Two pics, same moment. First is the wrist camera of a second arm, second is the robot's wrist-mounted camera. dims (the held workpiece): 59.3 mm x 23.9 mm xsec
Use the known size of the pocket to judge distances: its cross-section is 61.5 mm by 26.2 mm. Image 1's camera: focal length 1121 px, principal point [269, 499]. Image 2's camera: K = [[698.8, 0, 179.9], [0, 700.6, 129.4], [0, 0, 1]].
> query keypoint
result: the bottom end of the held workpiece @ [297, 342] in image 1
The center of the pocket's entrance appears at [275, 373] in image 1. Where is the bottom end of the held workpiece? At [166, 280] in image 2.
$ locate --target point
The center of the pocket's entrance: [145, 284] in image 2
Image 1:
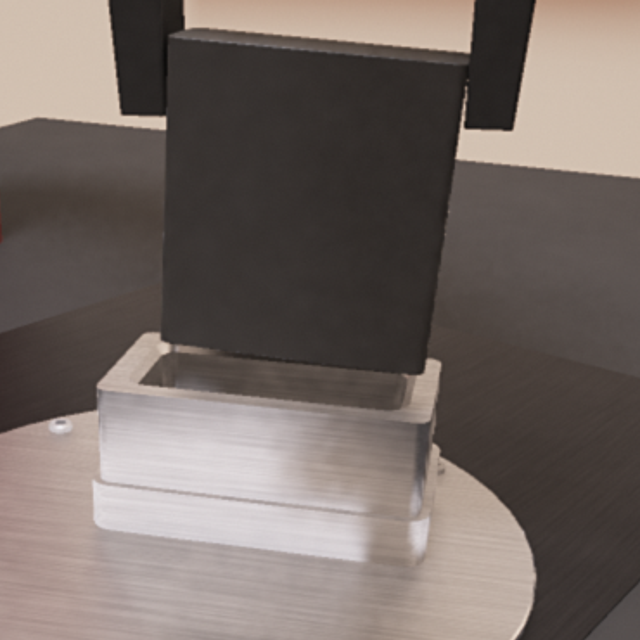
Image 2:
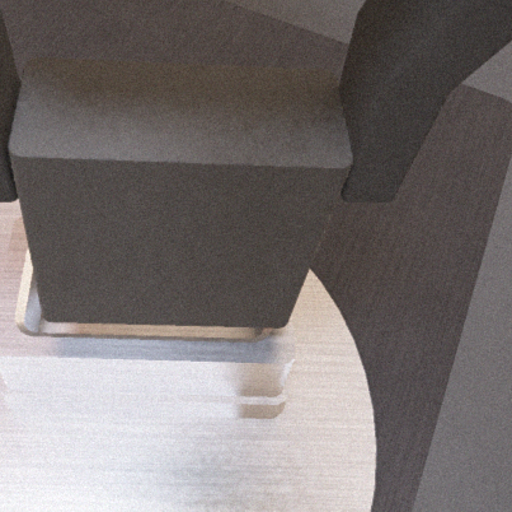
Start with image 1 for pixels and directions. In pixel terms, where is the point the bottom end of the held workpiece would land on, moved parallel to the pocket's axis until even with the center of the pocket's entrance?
[295, 381]
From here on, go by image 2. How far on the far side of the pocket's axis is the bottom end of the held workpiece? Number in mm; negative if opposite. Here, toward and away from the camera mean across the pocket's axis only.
-4
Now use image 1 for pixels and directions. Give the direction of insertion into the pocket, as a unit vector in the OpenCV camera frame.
[-0.03, 0.88, 0.47]
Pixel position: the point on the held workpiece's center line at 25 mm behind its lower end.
[306, 233]
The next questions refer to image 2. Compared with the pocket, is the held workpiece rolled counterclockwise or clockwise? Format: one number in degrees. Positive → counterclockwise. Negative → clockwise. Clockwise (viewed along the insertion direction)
1
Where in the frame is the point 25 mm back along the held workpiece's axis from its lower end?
[171, 225]
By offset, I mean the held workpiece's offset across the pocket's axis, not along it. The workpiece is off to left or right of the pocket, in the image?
Right
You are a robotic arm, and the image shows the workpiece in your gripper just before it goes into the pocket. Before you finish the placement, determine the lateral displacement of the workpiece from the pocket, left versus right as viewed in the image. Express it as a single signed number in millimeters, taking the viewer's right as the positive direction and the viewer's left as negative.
+5 mm
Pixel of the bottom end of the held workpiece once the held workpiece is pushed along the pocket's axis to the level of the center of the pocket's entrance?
[166, 298]
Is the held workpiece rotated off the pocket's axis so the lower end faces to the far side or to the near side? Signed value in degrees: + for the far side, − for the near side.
0
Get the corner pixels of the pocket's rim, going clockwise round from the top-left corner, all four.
[36, 238], [260, 244], [265, 335], [20, 328]
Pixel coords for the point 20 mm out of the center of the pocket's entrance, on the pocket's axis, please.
[144, 245]
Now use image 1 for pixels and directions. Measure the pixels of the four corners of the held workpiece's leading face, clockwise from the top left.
[183, 310], [429, 341], [423, 377], [157, 342]
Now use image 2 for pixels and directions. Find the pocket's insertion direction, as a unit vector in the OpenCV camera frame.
[-0.02, 0.64, 0.77]
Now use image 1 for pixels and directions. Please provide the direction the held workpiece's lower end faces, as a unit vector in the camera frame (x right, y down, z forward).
[-0.07, 0.88, 0.46]
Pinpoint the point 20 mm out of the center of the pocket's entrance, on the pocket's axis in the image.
[277, 291]
